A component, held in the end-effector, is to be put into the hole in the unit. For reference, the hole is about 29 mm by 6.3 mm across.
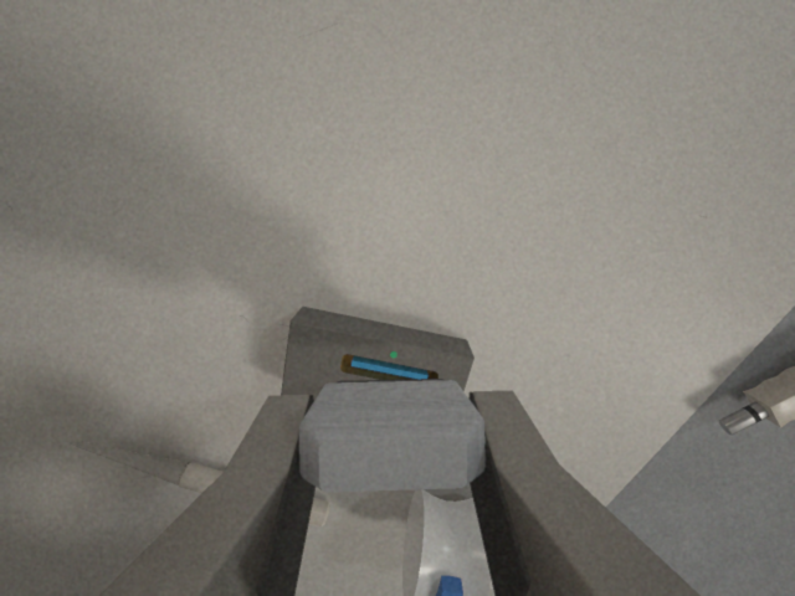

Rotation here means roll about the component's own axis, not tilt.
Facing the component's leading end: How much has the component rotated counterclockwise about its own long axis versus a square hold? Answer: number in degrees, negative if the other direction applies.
0
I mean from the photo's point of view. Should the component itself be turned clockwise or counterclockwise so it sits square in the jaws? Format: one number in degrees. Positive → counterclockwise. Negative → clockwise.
0
